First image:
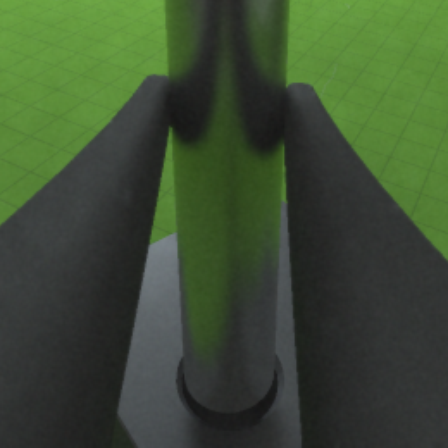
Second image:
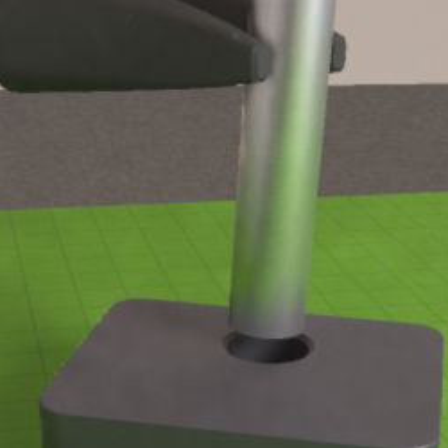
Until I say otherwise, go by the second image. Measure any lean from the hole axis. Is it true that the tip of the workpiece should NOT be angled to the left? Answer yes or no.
yes

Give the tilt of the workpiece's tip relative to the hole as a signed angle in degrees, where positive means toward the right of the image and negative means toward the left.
-2°

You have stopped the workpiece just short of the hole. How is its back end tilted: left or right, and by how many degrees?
Right, 2°

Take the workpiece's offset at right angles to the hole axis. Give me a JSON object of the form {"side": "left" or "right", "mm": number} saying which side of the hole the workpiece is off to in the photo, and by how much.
{"side": "left", "mm": 1}

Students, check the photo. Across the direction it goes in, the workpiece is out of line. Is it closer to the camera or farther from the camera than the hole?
Farther

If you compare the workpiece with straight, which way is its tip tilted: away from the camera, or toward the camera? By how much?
Toward the camera, 2 degrees

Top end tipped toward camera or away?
away
